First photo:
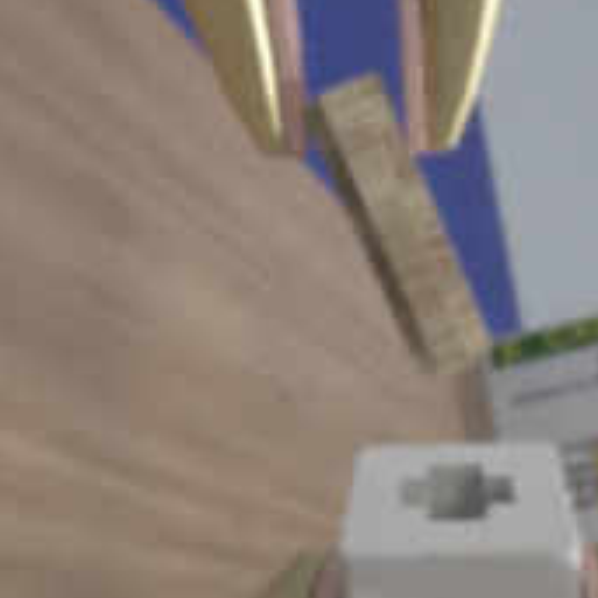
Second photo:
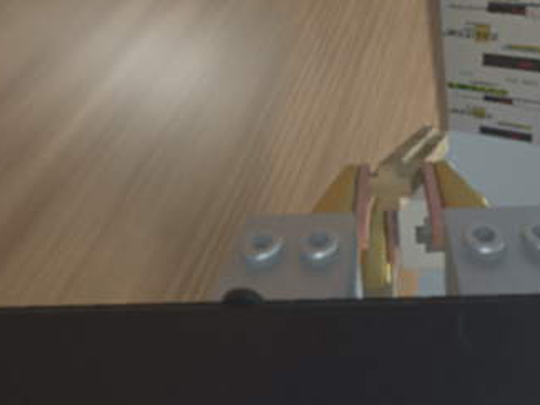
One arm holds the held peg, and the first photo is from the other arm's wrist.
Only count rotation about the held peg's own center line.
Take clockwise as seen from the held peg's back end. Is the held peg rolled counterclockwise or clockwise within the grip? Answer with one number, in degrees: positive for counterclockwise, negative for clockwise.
+4
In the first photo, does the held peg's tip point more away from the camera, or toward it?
Away
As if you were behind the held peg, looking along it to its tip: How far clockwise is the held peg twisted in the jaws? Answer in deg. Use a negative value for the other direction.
-4
